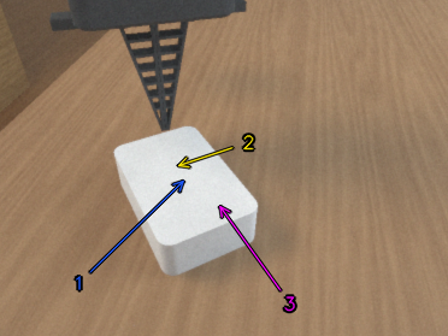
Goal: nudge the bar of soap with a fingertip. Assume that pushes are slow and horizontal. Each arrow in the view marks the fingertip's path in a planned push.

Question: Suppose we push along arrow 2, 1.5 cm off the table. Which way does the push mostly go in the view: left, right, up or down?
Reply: left

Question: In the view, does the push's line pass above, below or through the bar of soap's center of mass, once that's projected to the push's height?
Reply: Above it

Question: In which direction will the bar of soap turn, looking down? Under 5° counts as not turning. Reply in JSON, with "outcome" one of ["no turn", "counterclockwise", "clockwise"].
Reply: {"outcome": "counterclockwise"}
